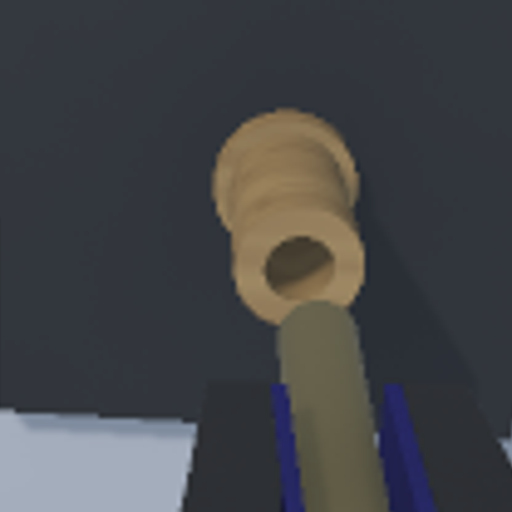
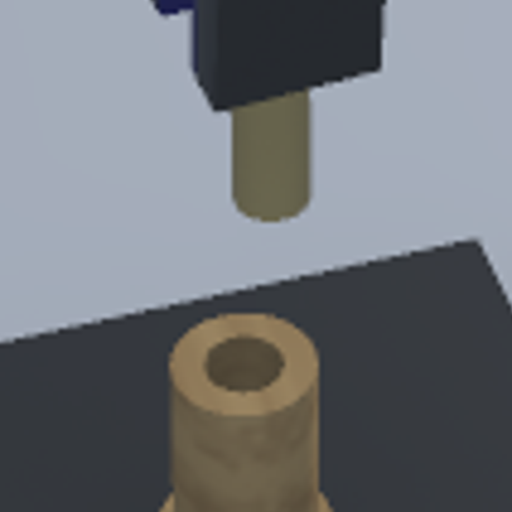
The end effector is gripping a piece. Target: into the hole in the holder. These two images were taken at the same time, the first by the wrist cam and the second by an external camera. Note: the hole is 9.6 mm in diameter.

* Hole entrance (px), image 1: (299, 269)
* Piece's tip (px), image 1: (317, 335)
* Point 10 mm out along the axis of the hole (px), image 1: (305, 303)
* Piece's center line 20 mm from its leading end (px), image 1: (329, 426)
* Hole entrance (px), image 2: (244, 364)
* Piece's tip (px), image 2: (272, 195)
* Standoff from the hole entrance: 25.6 mm
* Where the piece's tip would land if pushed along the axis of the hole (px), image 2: (272, 355)
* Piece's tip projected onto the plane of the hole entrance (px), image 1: (300, 243)

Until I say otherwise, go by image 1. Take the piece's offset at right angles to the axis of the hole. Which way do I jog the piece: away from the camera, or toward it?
away
